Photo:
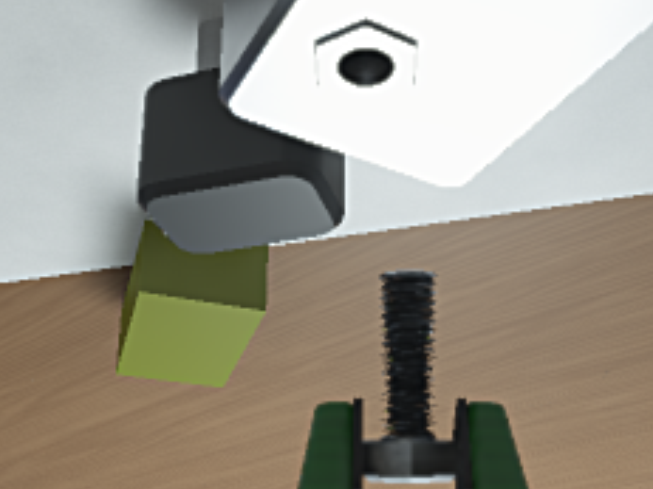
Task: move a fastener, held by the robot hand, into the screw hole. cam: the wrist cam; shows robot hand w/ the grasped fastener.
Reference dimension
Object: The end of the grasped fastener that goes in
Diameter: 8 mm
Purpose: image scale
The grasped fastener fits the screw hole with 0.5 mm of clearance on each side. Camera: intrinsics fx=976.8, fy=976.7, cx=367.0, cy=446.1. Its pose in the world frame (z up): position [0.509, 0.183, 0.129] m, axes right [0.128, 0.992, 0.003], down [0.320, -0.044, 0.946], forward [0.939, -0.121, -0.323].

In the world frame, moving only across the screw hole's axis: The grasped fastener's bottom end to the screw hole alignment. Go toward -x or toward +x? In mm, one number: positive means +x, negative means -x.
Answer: 0
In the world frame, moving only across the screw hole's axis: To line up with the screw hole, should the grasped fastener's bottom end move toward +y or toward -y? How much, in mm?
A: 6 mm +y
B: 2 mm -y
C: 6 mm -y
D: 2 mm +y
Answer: C
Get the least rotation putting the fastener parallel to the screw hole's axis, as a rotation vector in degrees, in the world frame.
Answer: [-3, -22, 0]
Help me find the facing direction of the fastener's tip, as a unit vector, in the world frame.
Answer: [-0.37, 0.04, -0.93]
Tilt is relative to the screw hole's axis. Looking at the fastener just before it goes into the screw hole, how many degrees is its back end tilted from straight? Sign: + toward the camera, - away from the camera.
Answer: -22°
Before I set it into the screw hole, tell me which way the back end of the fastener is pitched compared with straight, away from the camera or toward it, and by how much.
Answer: Away from the camera by 22°
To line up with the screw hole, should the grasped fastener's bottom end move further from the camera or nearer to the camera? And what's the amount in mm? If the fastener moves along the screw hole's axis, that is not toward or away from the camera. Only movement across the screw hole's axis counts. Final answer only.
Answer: 0 mm
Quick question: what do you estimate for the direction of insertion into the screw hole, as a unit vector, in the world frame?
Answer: [0.00, 0.00, -1.00]
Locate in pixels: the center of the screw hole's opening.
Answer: [365, 67]
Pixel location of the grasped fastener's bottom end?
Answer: [408, 273]
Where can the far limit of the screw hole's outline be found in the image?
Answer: [366, 87]
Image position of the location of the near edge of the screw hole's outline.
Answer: [365, 46]
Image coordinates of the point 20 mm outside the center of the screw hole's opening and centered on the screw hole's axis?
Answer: [366, 183]
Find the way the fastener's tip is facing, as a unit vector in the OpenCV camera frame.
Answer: [-0.01, -1.00, -0.05]
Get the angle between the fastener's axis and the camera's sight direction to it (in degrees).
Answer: 83 degrees
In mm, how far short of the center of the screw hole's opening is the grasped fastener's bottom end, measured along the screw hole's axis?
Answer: 35 mm
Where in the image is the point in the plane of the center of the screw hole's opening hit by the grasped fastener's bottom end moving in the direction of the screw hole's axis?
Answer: [404, 65]
